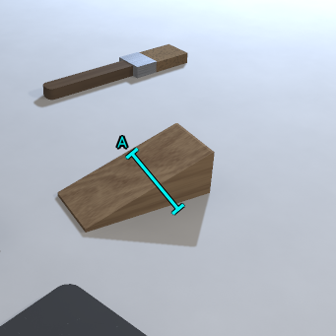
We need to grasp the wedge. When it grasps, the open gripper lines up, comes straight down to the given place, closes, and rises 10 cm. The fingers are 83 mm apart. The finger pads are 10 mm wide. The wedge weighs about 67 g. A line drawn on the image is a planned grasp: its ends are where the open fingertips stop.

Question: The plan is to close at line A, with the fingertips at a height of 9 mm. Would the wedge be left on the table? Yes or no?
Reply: No
